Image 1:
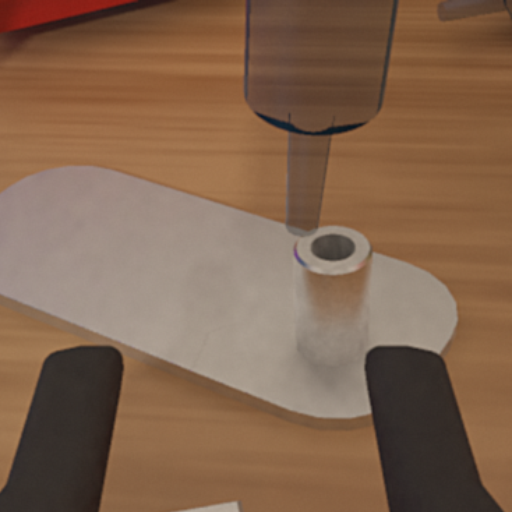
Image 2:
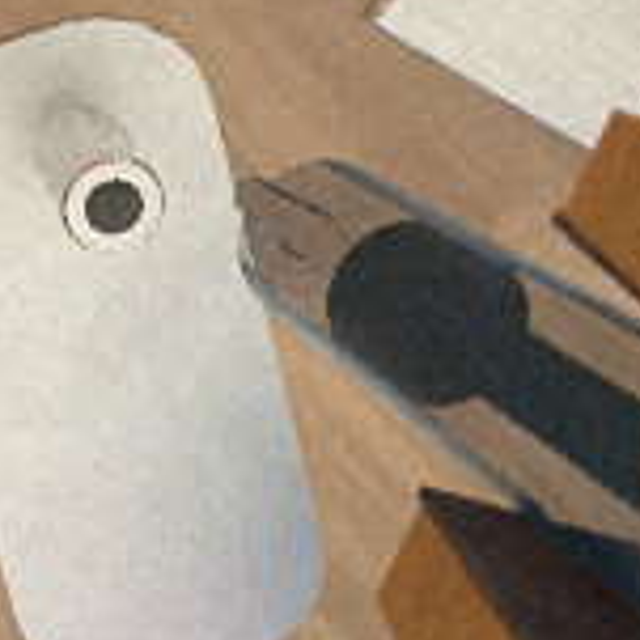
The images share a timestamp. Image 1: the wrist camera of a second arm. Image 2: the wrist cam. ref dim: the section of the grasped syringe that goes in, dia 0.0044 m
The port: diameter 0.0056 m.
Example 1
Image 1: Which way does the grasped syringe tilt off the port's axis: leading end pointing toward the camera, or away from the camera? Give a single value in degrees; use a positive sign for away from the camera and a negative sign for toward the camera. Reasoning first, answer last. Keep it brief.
Leading end at (301, 225)
20 mm back along its center line: (315, 67)
If it were straight, that would be at (299, 52)
The difference has a component of 13.0 px toward the camera
At about 5.0 px/mm, that's 13.0 / 5.0 = 2.6 mm
Its back end leans asin(2.6 / 20) = 7° that way, so its leading end points away from the camera
Answer: 7

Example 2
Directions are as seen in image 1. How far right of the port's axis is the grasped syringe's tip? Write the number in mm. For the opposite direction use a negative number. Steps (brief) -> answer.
Leading end at (301, 225), port at (332, 247)
Gap along the axis ≈ 10.5 mm
Pushed straight in, it lands at (302, 300)
Its miss has a component of 30.1 px left
Scale that way ≈ 8.51 px/mm
Offset = 30.1 / 8.51 = 3.5 mm
Answer: -3.5

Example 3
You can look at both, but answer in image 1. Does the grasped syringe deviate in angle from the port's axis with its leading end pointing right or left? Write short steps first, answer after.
Leading end at (301, 225)
20 mm back along its center line: (315, 67)
If it were straight, that would be at (299, 52)
The difference has a component of 16.4 px right
At about 10.69 px/mm, that's 16.4 / 10.69 = 1.5 mm
Its back end leans asin(1.5 / 20) = 4° that way, so its leading end points left
Answer: left

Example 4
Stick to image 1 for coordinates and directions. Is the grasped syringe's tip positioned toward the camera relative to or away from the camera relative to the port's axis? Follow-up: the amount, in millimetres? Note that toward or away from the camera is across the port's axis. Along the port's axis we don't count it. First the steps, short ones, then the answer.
Image 1: leading end at (301, 225), port at (332, 247)
Image 2: leading end at (252, 196), port at (113, 207)
Let g be the gap along the axis, d the offset away from image 1's camera, and s the offset to the right in image 1
s ≈ -3.5 mm
In image 1 it looks 2.3 mm out along the axis: 0.8 g + 0.6 d + 0.01 s = 2.3
In image 2 it looks 10.7 mm across the axis (right is positive): -0.97 d - 0.26 s = 10.7
Solving: g = 10.5 mm, d = -10.1 mm
Answer: toward, 10.1 mm
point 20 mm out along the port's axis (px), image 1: (334, 98)
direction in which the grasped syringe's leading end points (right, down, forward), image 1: [-0.02, 0.64, 0.77]
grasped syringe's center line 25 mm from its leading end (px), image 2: (355, 264)
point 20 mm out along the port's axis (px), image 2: (164, 292)
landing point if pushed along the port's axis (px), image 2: (221, 155)

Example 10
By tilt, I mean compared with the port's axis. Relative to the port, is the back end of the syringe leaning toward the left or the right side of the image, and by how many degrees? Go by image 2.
Toward the right side, 2 degrees

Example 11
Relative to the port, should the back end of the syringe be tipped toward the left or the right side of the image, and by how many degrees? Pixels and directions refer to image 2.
Toward the left side, 2 degrees
